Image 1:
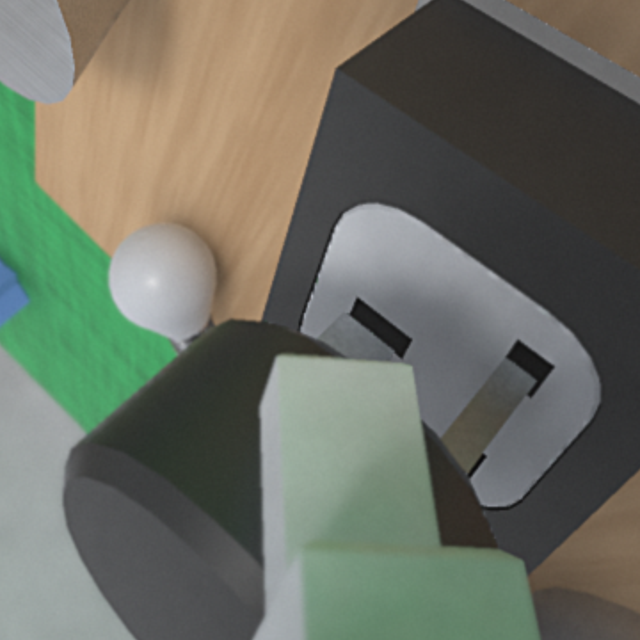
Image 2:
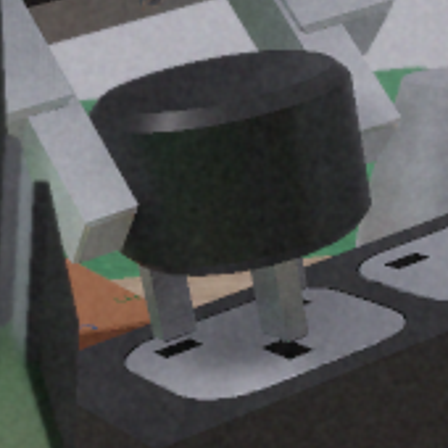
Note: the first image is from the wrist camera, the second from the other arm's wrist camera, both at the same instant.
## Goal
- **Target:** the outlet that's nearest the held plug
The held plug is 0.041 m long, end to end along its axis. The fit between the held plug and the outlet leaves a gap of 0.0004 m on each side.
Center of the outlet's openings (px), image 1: (427, 365)
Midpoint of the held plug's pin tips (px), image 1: (415, 375)
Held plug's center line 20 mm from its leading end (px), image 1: (318, 486)
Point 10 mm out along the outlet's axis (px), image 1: (382, 416)
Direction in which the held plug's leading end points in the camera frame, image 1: [0.66, -0.47, 0.59]
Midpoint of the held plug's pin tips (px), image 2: (261, 325)
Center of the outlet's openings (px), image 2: (263, 338)
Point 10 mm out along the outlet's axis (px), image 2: (252, 281)
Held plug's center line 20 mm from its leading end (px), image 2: (239, 209)
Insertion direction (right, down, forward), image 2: [0.18, 0.91, 0.37]
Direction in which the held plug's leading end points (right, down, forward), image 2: [0.18, 0.91, 0.37]
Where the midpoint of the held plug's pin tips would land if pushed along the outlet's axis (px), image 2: (263, 339)
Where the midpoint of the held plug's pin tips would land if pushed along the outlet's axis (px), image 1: (425, 364)
